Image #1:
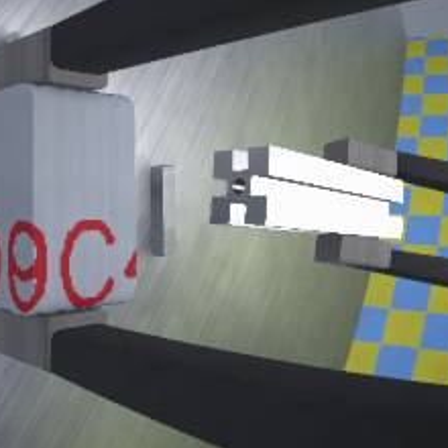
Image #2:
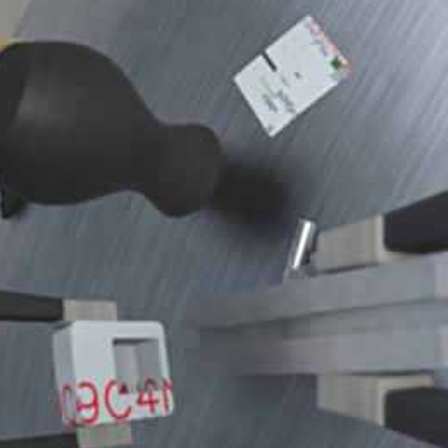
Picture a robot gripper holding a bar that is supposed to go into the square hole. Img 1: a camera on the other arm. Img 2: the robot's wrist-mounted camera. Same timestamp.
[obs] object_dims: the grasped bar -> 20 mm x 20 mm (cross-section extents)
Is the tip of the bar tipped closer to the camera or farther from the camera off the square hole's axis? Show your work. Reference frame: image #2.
If it were straight, the bar would be seen about 39° from end-on
It's seen about 36° from end-on
Its back end leans 39 - 36 = 3° closer to the camera, so its tip points farther from the camera
Final answer: Farther
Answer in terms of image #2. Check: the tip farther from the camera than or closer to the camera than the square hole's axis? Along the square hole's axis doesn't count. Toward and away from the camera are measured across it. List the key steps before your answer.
Image #2: tip at (211, 338), square hole at (138, 365)
Image #1: tip at (239, 186), square hole at (53, 192)
Let g be the gap along the axis, d the offset away from image #2's camera, and s the offset downward in image #2
s ≈ -2.3 mm
In image #2 it looks 23.2 mm out along the axis: 0.51 g + 0.86 d + 0.01 s = 23.2
In image #1 it looks 48.9 mm out along the axis: 0.83 g - 0.54 d - 0.09 s = 48.9
Solving: g = 55.0 mm, d = -5.6 mm
Final answer: Closer
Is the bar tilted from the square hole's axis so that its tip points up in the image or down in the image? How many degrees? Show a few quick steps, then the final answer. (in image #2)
Tip at (211, 338)
50 mm back along its center line: (342, 324)
If it were straight, that would be at (345, 299)
The difference has a component of 23.0 px down in the image
At about 4.38 px/mm, that's 23.0 / 4.38 = 5.3 mm
Its back end leans asin(5.3 / 50) = 6° that way, so its tip points up in the image
Final answer: 6° up
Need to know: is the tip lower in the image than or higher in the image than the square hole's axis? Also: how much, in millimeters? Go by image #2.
2.3 mm higher
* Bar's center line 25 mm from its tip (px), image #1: (293, 195)
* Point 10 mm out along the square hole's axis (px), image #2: (151, 361)
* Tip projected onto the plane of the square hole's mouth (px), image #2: (125, 362)
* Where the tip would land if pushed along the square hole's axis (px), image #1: (69, 185)
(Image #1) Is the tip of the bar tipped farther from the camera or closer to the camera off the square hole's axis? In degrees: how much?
3° farther
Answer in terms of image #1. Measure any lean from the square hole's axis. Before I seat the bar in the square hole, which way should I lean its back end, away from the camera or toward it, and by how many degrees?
Away from the camera, by 3 degrees.
